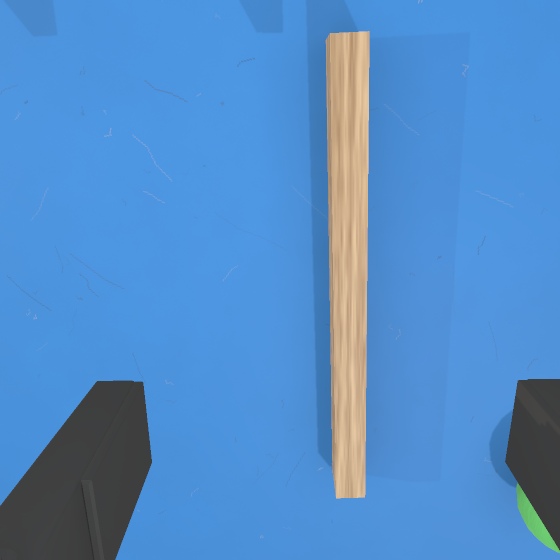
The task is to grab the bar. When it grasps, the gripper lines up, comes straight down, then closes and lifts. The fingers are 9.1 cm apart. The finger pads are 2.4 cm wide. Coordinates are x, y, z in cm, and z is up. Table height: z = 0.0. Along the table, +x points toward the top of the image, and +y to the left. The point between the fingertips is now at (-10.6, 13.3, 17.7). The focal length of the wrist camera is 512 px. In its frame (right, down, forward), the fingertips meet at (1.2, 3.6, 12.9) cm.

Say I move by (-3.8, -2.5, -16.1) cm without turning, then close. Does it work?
Yes
